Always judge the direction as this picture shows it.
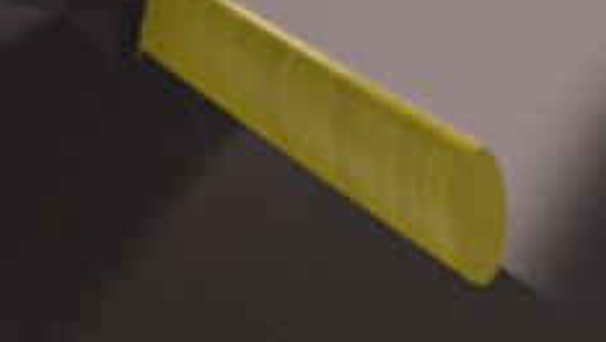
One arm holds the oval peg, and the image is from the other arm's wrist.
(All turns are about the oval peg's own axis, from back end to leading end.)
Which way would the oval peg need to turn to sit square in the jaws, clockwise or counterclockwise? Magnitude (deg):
clockwise, 25°
